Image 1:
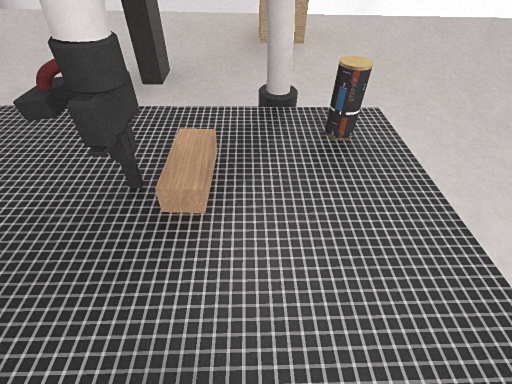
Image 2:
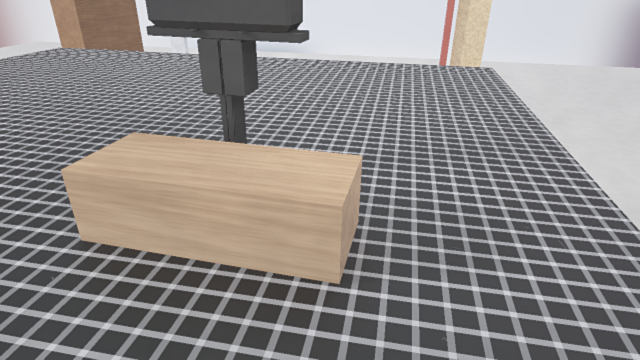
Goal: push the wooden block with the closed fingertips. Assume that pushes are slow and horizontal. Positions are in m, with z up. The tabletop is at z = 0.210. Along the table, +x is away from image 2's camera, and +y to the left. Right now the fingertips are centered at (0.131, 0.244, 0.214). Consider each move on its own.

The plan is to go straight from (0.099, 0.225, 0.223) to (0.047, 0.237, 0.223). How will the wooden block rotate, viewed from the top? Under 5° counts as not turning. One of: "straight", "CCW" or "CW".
straight

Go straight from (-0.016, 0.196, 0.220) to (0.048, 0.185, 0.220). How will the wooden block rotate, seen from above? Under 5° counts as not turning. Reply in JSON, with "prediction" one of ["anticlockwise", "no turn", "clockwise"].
{"prediction": "anticlockwise"}

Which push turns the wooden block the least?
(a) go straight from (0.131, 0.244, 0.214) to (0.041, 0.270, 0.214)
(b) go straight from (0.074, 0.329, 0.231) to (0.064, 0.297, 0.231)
(b)
